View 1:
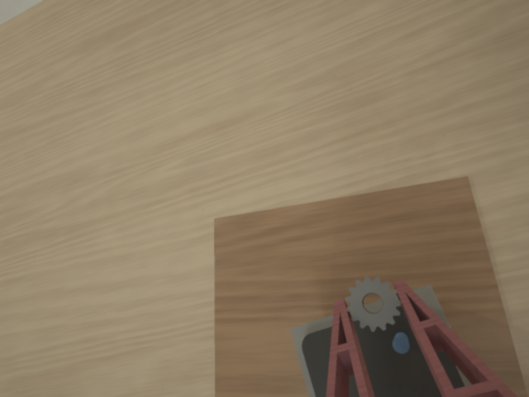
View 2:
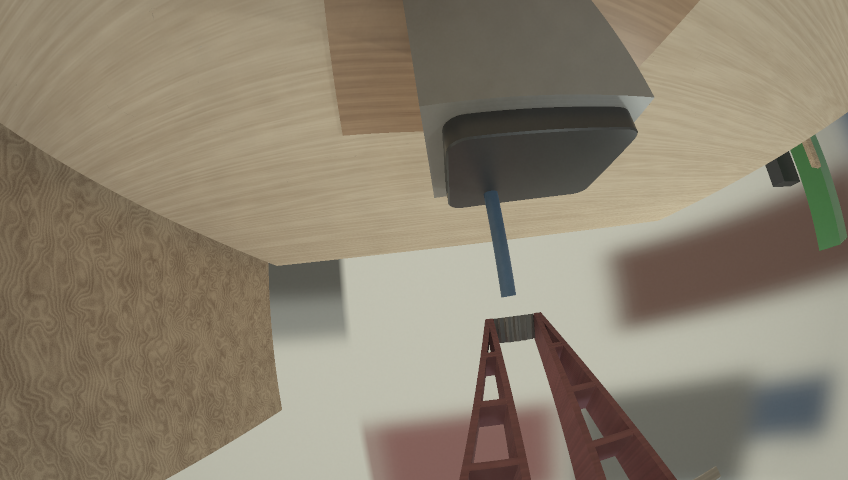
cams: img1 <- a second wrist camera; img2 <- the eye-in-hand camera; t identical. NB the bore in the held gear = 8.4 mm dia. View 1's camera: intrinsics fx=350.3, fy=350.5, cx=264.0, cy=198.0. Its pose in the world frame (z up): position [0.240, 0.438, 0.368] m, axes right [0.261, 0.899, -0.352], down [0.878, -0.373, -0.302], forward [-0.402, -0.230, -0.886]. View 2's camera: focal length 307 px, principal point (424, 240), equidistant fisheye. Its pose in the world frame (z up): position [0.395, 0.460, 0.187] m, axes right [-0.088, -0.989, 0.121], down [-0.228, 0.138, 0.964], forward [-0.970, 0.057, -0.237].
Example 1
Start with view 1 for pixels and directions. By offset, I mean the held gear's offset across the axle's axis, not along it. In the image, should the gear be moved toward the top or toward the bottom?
Bottom
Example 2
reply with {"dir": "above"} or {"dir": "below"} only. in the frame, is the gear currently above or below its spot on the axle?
{"dir": "above"}
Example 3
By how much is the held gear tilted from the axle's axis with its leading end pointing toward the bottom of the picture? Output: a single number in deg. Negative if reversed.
-2
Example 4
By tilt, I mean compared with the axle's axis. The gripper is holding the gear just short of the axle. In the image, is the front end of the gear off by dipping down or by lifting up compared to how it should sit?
up
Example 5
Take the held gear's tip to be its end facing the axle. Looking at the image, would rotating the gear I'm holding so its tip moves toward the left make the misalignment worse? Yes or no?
Yes
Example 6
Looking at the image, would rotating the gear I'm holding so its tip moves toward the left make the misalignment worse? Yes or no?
Yes
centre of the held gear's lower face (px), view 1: (373, 303)
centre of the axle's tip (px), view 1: (400, 344)
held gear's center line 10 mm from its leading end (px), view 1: (372, 303)
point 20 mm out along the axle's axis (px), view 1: (400, 348)
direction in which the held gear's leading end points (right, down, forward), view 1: [0.30, 0.27, 0.91]
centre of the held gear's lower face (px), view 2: (512, 316)
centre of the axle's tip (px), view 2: (508, 296)
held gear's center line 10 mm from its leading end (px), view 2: (514, 334)
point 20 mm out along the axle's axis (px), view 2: (514, 337)
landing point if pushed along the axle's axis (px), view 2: (509, 296)
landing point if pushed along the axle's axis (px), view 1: (374, 304)
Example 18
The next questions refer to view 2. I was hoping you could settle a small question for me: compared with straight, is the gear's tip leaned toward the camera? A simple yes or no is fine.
No
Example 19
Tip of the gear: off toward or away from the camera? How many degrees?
Away, 3°
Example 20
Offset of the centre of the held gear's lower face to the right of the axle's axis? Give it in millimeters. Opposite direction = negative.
0
